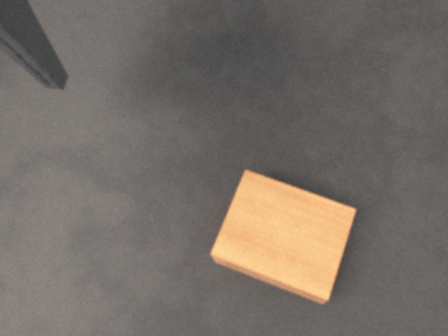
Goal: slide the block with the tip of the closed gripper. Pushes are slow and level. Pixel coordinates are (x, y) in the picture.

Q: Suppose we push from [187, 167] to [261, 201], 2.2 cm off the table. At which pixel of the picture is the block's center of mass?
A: [283, 236]

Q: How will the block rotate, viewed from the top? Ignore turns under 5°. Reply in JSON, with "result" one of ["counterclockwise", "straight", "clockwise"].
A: {"result": "clockwise"}
